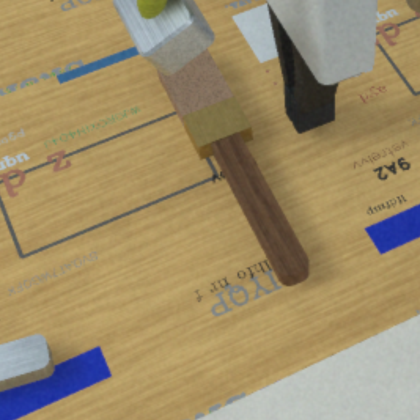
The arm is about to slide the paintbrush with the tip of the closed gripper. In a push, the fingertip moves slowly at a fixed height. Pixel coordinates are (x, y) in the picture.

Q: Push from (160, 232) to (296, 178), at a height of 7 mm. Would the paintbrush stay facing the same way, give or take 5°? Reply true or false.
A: false
